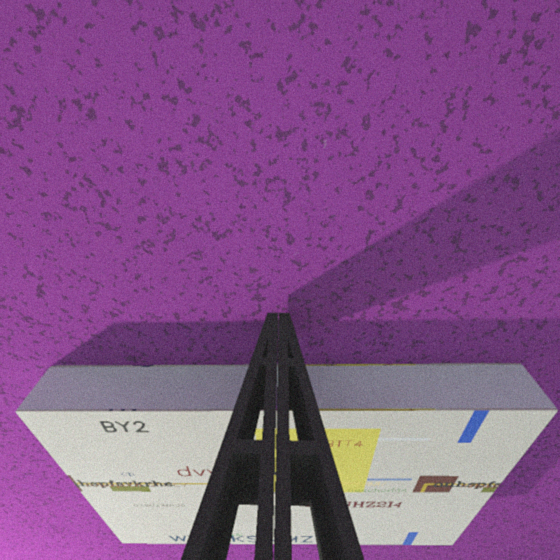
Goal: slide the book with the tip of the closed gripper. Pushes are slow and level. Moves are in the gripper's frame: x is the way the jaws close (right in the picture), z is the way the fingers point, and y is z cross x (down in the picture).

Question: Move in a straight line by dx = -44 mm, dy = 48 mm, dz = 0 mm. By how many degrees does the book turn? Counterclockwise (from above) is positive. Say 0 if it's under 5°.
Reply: 18

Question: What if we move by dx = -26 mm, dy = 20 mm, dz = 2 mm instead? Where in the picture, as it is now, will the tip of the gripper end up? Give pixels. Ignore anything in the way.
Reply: [215, 361]
